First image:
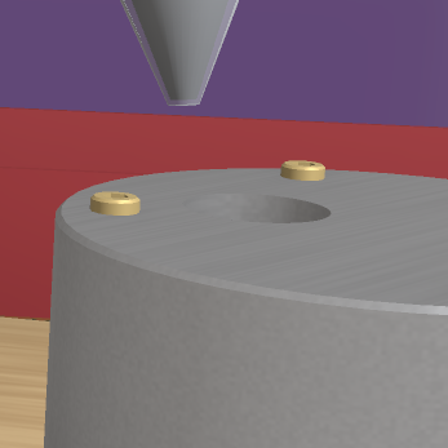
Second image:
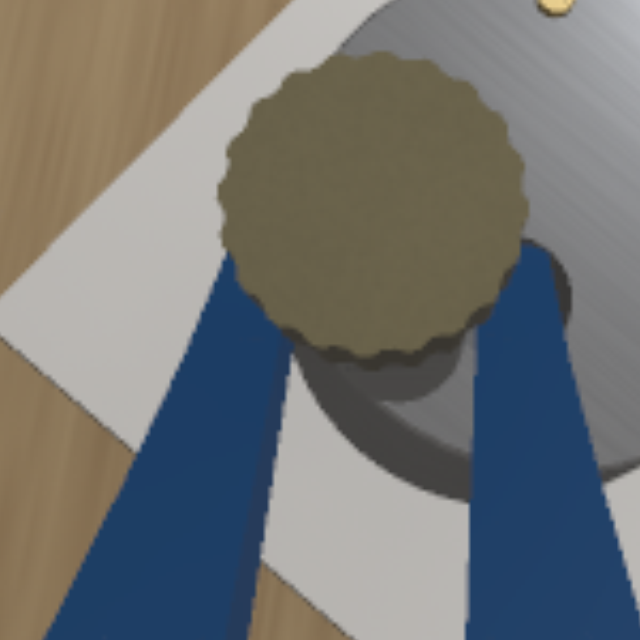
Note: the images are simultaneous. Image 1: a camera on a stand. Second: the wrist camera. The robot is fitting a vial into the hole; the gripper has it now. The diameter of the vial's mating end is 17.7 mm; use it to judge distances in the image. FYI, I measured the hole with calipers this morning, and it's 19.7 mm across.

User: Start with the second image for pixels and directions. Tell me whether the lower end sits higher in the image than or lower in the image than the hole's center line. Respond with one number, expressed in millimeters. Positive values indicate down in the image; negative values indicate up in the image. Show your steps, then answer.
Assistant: Lower end at (399, 346), hole at (508, 297)
Gap along the axis ≈ 11.0 mm
Pushed straight in, it lands at (393, 360)
Its miss has a component of 66.7 px down in the image
Scale that way ≈ 6.55 px/mm
Offset = 66.7 / 6.55 = 10.2 mm
So: 10.2

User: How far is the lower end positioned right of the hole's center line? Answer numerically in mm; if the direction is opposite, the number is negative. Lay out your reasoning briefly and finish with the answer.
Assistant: Lower end at (399, 346), hole at (508, 297)
Gap along the axis ≈ 11.0 mm
Pushed straight in, it lands at (393, 360)
Its miss has a component of 113.9 px left
Scale that way ≈ 6.64 px/mm
Offset = 113.9 / 6.64 = 17.2 mm
So: -17.2

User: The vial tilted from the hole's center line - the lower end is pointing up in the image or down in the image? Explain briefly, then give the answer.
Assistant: Lower end at (399, 346)
50 mm back along its center line: (392, 303)
If it were straight, that would be at (433, 261)
The difference has a component of 43.4 px down in the image
At about 8.84 px/mm, that's 43.4 / 8.84 = 4.9 mm
Its top leans asin(4.9 / 50) = 6° that way, so its lower end points up in the image
So: up

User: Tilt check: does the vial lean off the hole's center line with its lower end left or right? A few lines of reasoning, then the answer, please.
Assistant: Lower end at (399, 346)
50 mm back along its center line: (392, 303)
If it were straight, that would be at (433, 261)
The difference has a component of 40.4 px left
At about 9.07 px/mm, that's 40.4 / 9.07 = 4.5 mm
Its top leans asin(4.5 / 50) = 5° that way, so its lower end points right
So: right
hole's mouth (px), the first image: (256, 207)
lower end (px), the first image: (183, 105)
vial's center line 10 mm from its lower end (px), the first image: (181, 34)
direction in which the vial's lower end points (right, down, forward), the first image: [0.05, 0.98, 0.18]
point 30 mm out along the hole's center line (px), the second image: (540, 247)
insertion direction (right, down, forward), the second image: [-0.15, 0.26, 0.95]
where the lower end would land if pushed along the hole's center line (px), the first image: (178, 180)

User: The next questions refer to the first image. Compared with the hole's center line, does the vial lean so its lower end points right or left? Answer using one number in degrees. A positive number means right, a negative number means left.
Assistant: 6

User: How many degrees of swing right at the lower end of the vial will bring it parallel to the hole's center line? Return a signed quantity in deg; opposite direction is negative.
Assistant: -6

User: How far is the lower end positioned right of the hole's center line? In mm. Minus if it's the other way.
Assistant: -11.0

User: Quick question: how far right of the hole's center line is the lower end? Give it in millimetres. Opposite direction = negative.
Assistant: -11.0
